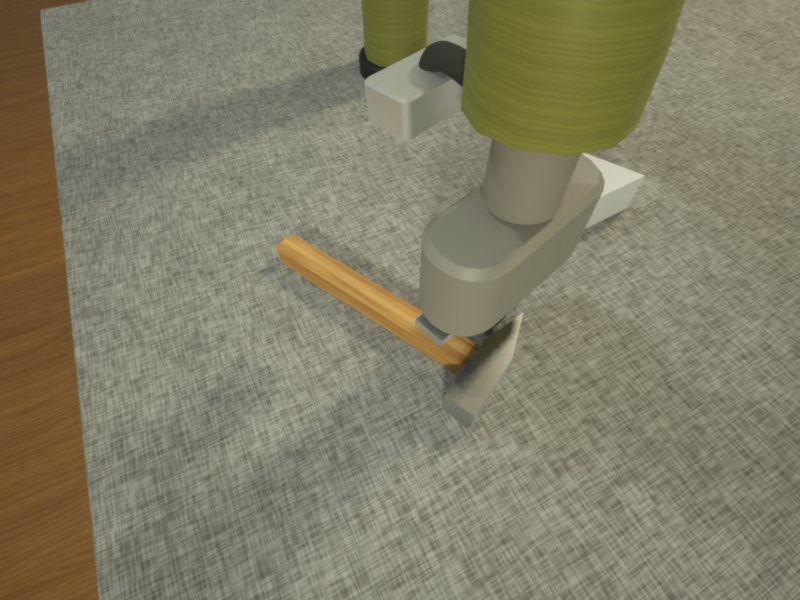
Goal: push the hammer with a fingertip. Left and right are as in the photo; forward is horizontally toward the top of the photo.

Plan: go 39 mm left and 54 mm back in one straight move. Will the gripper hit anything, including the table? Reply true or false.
true
